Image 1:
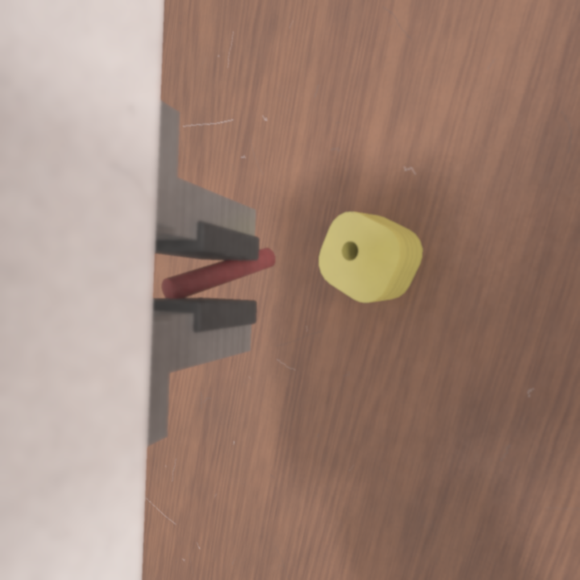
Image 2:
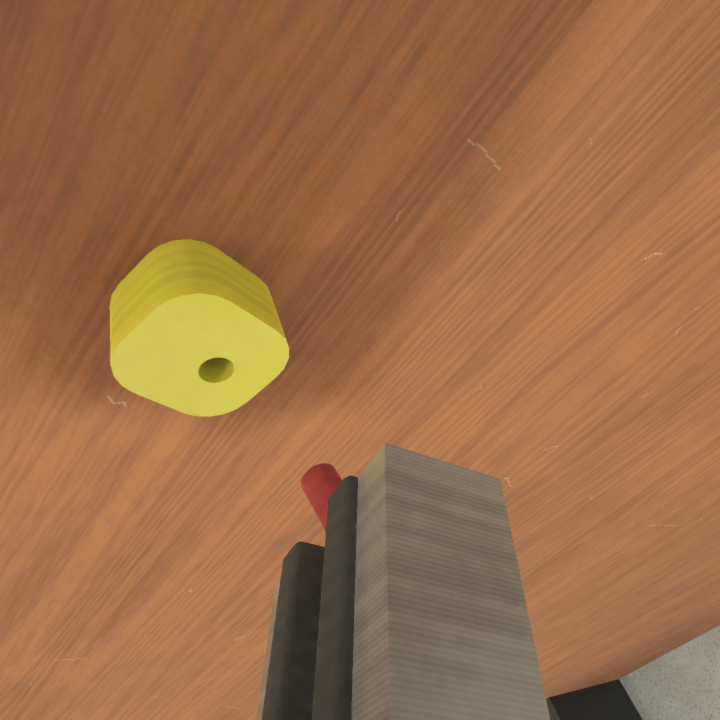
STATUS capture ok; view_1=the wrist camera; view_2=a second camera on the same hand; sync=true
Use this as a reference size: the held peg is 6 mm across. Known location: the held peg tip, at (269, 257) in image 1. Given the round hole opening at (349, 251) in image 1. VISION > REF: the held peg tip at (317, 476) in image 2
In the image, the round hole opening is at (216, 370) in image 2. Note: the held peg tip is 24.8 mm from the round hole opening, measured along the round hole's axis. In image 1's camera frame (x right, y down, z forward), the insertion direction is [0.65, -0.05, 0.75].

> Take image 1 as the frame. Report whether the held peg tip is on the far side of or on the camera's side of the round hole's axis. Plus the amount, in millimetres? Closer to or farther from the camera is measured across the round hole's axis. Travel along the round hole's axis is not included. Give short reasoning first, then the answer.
Image 1: leading end at (269, 257), round hole at (349, 251)
Image 2: leading end at (317, 476), round hole at (216, 370)
Let g be the gap along the axis, d the offset away from image 1's camera, and s the offset downward in image 1
s ≈ 2.2 mm
In image 1 it looks 23.6 mm out along the axis: 0.54 g + 0.84 d - 0.01 s = 23.6
In image 2 it looks 12.0 mm across the axis (right is positive): 0.92 d + 0.4 s = 12.0
Solving: g = 24.9 mm, d = 12.1 mm
Final answer: 12.1 mm to the far side
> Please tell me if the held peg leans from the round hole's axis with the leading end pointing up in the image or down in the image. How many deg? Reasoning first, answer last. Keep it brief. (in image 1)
Leading end at (269, 257)
30 mm back along its center line: (184, 285)
If it were straight, that would be at (184, 256)
The difference has a component of 28.8 px down in the image
At about 4.04 px/mm, that's 28.8 / 4.04 = 7.1 mm
Its tail end leans asin(7.1 / 30) = 14° that way, so its leading end points up in the image
Final answer: 14 degrees up
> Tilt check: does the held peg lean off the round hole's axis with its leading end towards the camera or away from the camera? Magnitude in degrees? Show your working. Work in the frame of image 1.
If it were straight, the held peg would be seen about 44° from end-on
It's seen about 48° from end-on
Its tail end leans 48 - 44 = 4° away from the camera, so its leading end points towards the camera
Final answer: 4 degrees towards
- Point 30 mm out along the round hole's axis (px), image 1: (288, 249)
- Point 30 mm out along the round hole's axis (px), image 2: (245, 516)
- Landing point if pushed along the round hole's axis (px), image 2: (283, 368)
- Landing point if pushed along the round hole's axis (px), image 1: (319, 257)
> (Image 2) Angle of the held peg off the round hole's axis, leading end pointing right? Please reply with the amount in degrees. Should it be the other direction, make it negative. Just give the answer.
-9
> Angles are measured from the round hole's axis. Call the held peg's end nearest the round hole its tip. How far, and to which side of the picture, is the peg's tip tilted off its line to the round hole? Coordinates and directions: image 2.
9° to the left
